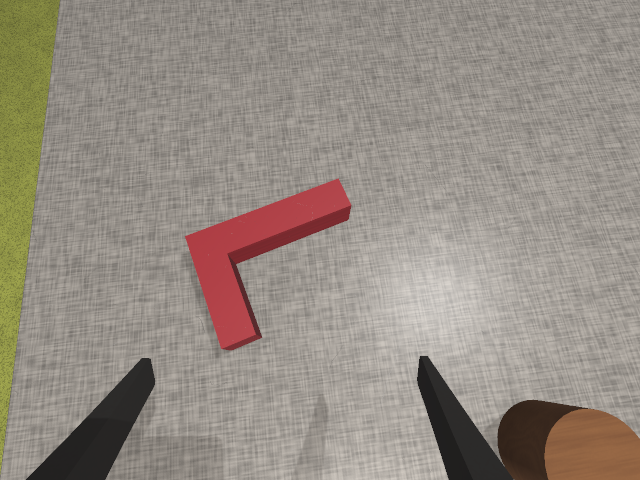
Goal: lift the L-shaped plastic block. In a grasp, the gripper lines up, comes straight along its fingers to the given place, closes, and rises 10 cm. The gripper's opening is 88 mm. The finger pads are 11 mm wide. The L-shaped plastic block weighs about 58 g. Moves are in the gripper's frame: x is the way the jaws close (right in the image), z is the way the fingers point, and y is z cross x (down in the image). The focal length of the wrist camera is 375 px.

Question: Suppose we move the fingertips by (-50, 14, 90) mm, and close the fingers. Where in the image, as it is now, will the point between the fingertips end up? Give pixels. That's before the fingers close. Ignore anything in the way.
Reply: (211, 279)

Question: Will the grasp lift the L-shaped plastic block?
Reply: Yes

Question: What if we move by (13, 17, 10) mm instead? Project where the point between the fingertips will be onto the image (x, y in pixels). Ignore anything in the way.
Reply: (323, 387)

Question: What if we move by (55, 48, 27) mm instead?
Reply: (417, 412)
